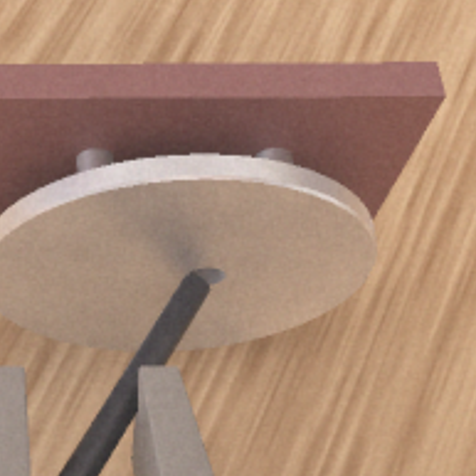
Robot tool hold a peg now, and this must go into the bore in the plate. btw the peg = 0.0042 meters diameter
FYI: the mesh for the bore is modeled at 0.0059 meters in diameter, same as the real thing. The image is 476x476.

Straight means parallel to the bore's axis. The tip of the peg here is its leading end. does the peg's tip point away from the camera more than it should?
yes
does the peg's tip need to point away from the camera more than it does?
no
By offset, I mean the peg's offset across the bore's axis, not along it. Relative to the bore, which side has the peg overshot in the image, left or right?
Left
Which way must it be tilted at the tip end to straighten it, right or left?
left
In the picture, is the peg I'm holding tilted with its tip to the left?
No
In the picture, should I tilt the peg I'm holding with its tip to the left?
Yes
